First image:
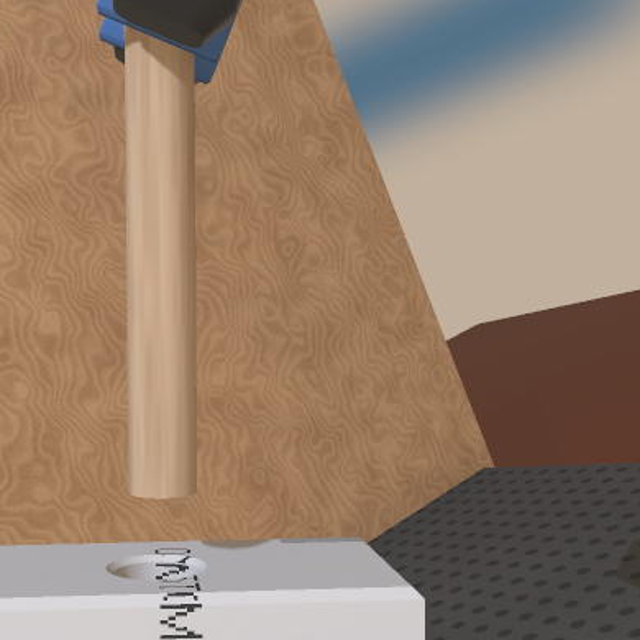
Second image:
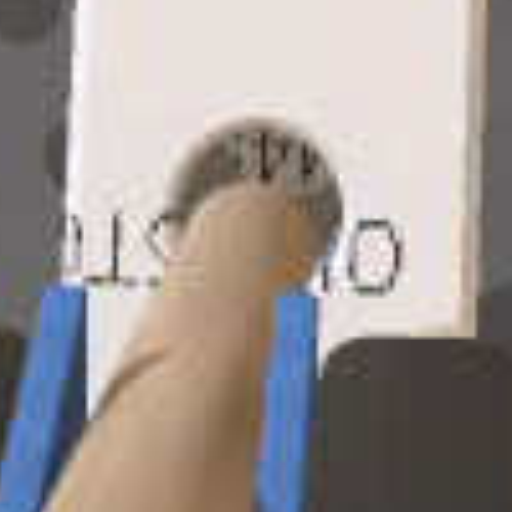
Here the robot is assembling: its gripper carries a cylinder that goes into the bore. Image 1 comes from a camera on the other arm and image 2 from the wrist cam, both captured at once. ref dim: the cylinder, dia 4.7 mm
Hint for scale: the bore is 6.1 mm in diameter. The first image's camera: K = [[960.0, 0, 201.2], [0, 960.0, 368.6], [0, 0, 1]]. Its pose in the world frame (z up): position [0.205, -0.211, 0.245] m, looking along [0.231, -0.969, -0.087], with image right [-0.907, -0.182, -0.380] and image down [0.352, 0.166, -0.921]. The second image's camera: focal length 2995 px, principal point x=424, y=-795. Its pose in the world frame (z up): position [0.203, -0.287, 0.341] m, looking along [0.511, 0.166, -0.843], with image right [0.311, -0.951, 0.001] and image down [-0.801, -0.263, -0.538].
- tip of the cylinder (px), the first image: x=162, y=492
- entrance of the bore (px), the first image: x=156, y=566
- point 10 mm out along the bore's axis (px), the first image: x=155, y=422
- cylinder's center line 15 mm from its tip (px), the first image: x=161, y=273
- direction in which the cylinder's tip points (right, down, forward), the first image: [0.01, 1.00, 0.05]
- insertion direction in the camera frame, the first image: [0.01, 1.00, 0.05]
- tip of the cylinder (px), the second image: x=248, y=252
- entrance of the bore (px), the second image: x=259, y=216
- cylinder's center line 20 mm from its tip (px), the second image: x=207, y=367
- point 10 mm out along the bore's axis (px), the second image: x=243, y=261
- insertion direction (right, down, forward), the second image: [0.00, 0.18, 0.98]
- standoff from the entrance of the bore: 5.2 mm
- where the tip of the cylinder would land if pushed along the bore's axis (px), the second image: x=256, y=229
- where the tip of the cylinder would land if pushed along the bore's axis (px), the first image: x=163, y=566
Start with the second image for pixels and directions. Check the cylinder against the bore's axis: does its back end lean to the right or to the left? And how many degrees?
0°
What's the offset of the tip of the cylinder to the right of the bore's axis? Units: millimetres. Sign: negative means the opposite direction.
-0.1
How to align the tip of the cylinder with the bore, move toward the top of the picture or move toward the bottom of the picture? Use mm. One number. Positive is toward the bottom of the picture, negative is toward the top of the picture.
-0.5
